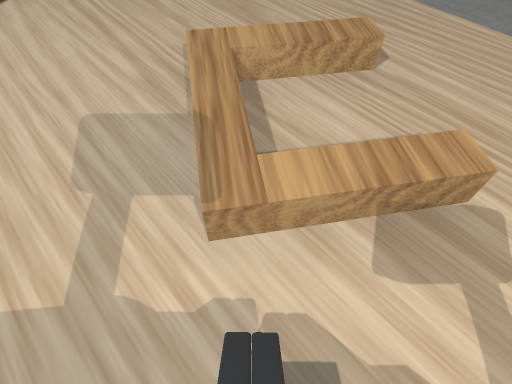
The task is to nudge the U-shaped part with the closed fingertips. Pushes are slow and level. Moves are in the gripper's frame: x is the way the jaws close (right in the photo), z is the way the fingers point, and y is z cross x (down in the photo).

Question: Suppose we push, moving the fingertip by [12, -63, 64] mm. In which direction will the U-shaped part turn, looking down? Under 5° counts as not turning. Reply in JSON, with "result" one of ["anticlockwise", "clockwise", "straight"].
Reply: {"result": "straight"}

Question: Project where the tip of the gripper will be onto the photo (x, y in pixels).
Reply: [276, 162]

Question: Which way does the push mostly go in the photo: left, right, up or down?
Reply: up

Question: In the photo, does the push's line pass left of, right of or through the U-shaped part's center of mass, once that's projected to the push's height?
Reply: Through it
